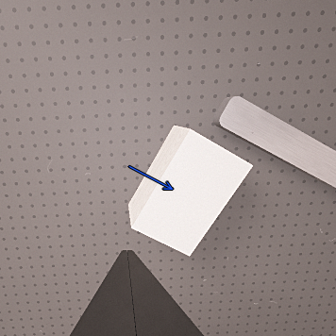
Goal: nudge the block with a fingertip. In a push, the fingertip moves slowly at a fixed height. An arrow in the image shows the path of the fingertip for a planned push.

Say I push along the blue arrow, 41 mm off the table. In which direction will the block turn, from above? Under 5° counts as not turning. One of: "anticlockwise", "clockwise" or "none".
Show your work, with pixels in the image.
The push goes from (129, 166) to (171, 189).
In the image, it goes mostly right.
The center of mass is at (181, 188). Projected to the push's height, it's at (187, 195).
The push's line passes through the center of mass.
Pushing right, through the center of mass, slides it with almost no turn.
Answer: none
